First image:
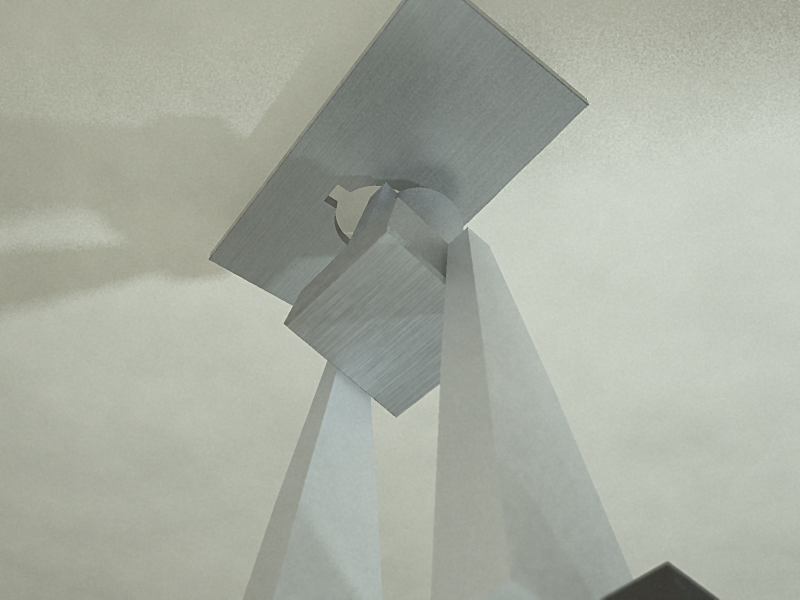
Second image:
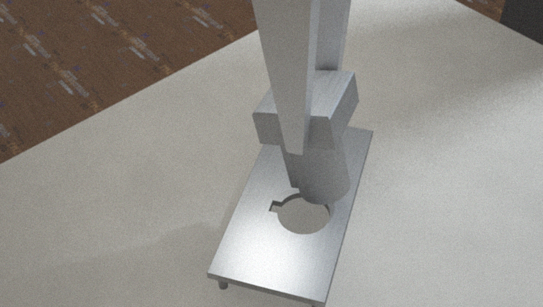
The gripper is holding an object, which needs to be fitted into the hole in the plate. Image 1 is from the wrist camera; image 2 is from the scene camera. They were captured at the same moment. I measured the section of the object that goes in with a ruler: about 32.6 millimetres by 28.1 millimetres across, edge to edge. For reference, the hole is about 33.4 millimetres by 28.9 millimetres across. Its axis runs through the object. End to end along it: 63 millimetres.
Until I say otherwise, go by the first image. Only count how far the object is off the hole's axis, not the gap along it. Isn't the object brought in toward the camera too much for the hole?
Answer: Yes
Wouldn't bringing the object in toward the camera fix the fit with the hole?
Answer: No
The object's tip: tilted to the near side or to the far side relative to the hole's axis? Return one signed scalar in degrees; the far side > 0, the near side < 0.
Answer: 12
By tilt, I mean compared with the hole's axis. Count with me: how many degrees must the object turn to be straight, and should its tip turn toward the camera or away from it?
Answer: 12 degrees, toward the camera.
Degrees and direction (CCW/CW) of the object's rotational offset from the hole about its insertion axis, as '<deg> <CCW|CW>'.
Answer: 4 CW
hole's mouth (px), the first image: (376, 222)
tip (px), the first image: (420, 228)
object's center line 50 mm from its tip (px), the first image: (398, 304)
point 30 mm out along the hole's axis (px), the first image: (373, 278)
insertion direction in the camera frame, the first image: [0.02, -0.65, 0.76]
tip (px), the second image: (324, 186)
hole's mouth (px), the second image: (303, 212)
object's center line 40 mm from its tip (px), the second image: (311, 128)
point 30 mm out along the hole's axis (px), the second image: (304, 177)
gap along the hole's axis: 10.5 mm
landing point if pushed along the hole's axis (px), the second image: (324, 198)
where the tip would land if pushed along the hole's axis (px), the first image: (419, 210)
